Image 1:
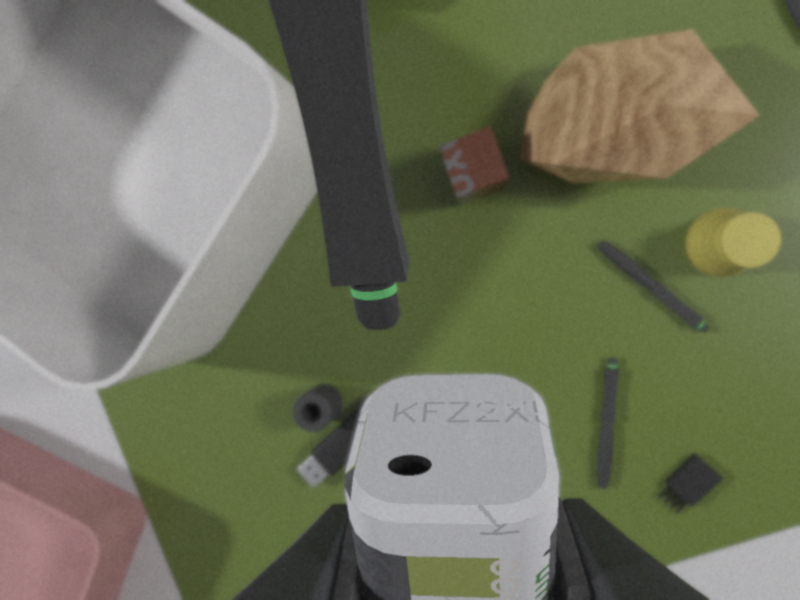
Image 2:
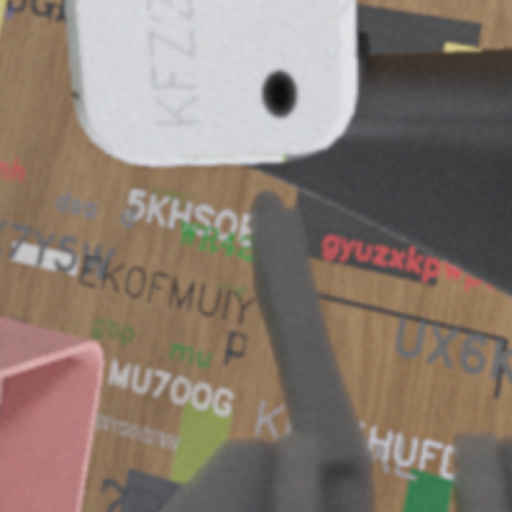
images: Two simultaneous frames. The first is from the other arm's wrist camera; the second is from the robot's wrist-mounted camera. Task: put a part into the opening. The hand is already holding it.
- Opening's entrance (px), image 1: (409, 465)
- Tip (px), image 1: (380, 323)
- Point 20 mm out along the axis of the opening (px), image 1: (390, 279)
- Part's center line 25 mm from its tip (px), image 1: (321, 12)
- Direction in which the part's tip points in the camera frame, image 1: [0.13, 0.82, 0.56]
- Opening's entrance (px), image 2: (279, 94)
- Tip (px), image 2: (266, 208)
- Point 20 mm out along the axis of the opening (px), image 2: (278, 224)
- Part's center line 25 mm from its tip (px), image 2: (326, 448)
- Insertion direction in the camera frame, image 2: [0.00, -0.33, 0.94]
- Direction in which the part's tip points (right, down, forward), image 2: [-0.14, -0.35, 0.93]
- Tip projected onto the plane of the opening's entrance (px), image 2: (268, 111)
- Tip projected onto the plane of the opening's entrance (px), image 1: (395, 458)

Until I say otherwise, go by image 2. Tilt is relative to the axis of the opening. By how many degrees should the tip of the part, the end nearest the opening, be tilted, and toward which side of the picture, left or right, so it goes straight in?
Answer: 8.3° to the right

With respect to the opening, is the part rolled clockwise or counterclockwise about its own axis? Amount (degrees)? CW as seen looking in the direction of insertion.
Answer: Counterclockwise, 0.8°

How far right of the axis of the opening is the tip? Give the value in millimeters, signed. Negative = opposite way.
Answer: -0.9

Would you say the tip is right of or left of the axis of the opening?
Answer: Left

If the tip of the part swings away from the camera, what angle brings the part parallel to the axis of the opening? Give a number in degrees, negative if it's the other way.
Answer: +1.3

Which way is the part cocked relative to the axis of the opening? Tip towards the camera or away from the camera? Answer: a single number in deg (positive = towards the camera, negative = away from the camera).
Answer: +1.3

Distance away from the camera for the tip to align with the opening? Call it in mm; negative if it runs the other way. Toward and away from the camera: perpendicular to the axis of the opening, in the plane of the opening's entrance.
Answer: -1.5

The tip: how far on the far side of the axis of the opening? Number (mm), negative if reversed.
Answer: +1.5

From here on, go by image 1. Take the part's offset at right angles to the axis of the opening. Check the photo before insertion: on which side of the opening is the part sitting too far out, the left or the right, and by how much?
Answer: The left, 1.3 mm

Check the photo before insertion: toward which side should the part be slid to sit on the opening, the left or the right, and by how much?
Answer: The right, 1.3 mm
